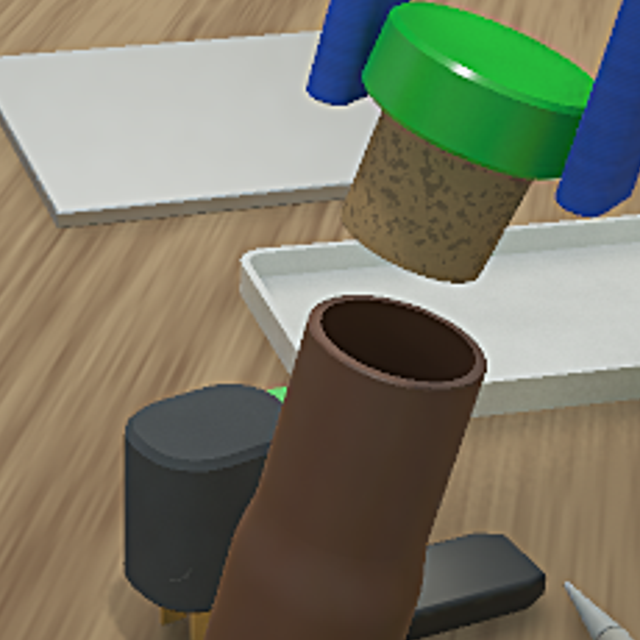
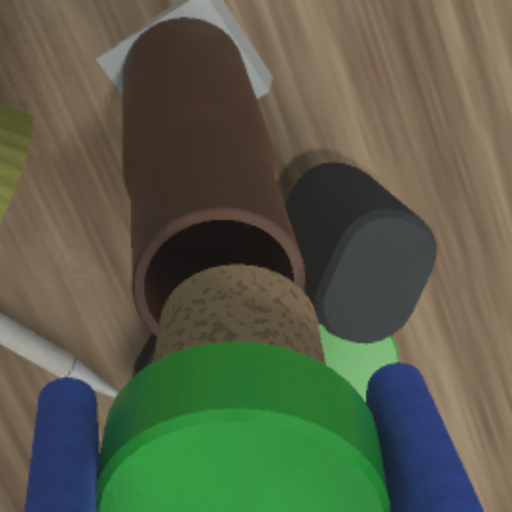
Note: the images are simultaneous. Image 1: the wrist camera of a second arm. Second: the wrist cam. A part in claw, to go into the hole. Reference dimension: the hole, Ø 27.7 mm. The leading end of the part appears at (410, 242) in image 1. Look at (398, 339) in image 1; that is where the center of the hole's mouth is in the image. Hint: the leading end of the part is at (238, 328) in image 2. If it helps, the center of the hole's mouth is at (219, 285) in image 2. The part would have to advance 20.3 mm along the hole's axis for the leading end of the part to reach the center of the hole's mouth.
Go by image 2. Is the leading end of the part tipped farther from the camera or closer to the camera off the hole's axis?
Closer
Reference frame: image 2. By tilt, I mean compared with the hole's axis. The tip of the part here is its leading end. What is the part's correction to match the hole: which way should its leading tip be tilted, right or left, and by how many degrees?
Left, 7 degrees
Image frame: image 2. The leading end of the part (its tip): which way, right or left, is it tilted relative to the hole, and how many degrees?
Right, 7°
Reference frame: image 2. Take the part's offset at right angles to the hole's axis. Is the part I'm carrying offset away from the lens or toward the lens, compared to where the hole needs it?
It's offset toward the lens.
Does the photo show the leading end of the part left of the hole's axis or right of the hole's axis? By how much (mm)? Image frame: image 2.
Right, 2.0 mm
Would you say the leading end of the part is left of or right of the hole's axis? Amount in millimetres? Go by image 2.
Right, 2.0 mm
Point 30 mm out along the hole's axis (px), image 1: (447, 184)
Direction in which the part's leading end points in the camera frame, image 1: [-0.35, 0.84, 0.41]
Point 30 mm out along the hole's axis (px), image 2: (238, 399)
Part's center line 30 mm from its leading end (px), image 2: (239, 487)
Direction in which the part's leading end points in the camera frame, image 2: [0.05, -0.43, 0.90]
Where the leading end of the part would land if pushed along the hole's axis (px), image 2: (225, 258)
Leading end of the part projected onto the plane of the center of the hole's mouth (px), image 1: (377, 346)
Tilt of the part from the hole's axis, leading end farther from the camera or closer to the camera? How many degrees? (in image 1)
Closer, 3°
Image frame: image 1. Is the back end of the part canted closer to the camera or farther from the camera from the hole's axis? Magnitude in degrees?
Farther, 3°
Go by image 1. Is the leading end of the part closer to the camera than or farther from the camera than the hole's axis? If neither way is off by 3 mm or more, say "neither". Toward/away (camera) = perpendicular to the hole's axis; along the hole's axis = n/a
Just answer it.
Closer
